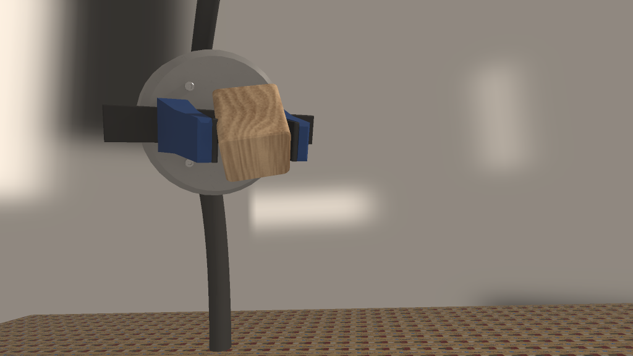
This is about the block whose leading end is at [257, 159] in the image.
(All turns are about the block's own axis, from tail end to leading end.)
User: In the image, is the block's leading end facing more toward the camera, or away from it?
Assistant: Toward
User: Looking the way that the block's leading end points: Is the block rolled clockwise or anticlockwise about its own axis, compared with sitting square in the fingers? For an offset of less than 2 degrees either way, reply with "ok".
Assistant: Clockwise
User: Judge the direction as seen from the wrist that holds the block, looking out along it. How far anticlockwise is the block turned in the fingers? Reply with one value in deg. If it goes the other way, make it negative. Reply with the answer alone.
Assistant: -17
